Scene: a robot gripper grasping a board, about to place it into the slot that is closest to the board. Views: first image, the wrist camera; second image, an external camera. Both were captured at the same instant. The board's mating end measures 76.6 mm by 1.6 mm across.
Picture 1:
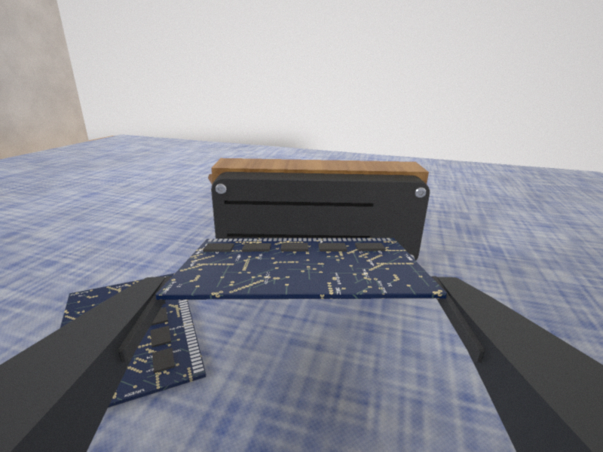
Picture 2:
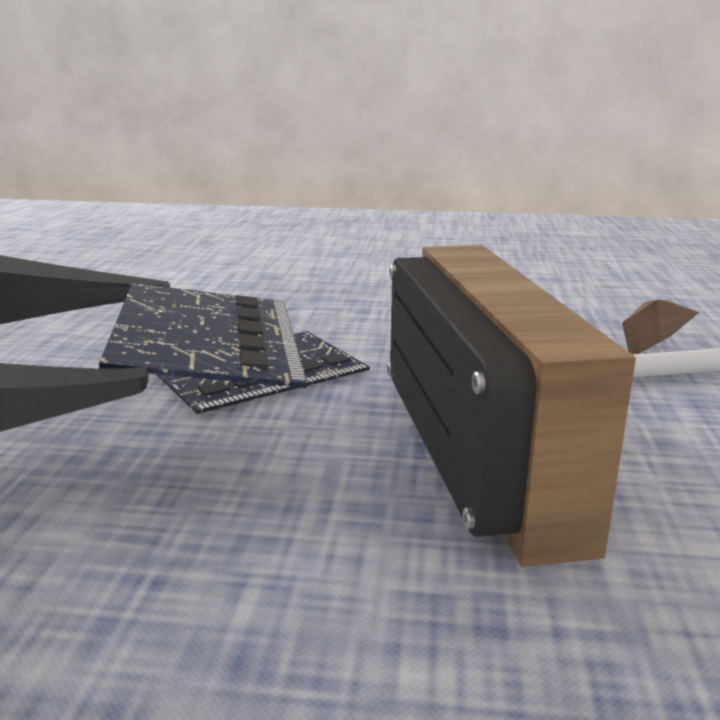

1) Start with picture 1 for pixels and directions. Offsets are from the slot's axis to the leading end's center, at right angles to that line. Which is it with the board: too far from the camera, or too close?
Too far from the camera, 1.0 mm.
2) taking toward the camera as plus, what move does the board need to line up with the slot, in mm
+1.0 mm
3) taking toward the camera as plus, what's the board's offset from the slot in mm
-1.0 mm
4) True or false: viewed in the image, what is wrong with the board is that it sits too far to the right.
True
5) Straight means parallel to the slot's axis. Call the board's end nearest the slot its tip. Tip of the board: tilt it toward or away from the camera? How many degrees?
Toward, 9.9°
